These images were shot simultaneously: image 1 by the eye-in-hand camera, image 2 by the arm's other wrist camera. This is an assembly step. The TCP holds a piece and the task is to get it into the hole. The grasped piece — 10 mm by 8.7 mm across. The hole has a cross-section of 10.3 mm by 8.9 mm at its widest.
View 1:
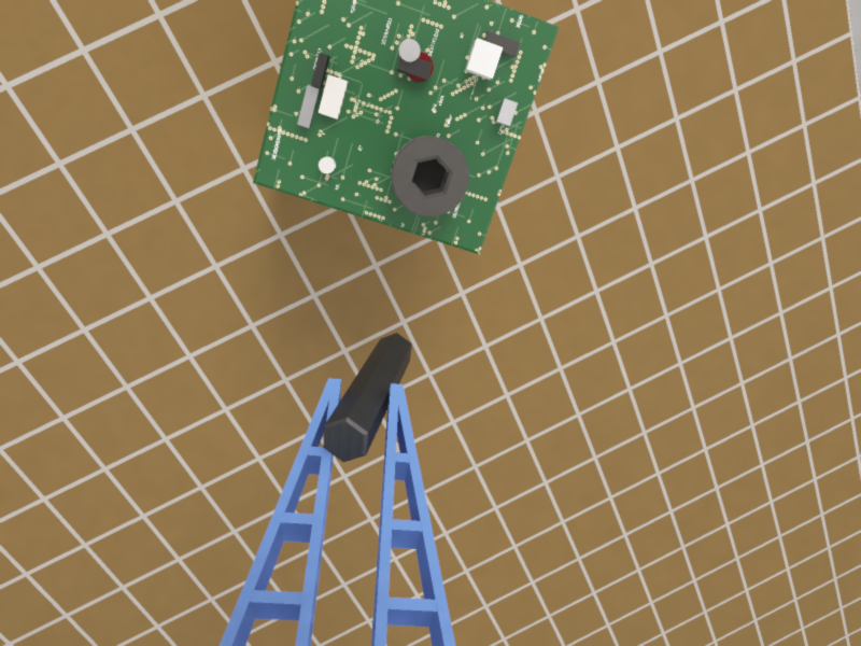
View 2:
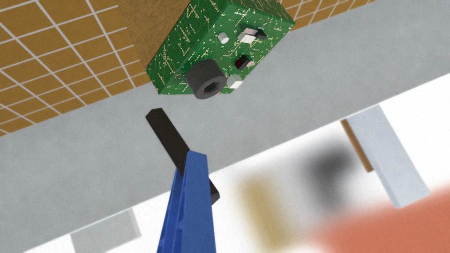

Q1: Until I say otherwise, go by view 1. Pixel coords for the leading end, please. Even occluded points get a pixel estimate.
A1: [395, 349]
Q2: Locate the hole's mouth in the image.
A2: [430, 177]
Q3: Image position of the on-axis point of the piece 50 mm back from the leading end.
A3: [345, 439]
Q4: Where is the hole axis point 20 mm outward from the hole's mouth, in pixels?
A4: [435, 184]
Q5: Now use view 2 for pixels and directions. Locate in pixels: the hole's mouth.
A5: [211, 88]
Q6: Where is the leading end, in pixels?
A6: [154, 114]
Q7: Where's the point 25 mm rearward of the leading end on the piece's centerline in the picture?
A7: [179, 153]
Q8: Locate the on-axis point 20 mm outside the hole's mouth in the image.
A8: [228, 116]
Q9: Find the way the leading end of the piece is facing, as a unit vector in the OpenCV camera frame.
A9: [-0.54, -0.69, 0.48]
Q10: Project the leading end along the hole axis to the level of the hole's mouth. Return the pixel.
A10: [143, 93]
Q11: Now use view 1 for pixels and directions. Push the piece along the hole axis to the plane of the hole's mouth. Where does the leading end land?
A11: [395, 334]
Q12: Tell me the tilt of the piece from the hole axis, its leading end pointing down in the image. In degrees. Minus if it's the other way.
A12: 0
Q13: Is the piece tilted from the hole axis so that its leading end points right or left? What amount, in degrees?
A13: Right, 11°
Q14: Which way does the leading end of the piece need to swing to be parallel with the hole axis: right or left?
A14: Left
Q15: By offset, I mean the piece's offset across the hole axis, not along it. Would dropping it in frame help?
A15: No
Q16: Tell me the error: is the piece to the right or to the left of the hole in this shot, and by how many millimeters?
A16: To the left, 10 millimeters
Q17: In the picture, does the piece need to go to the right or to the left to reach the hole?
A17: It needs to go to the right.
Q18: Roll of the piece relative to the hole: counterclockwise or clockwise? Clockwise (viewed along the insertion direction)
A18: Counterclockwise
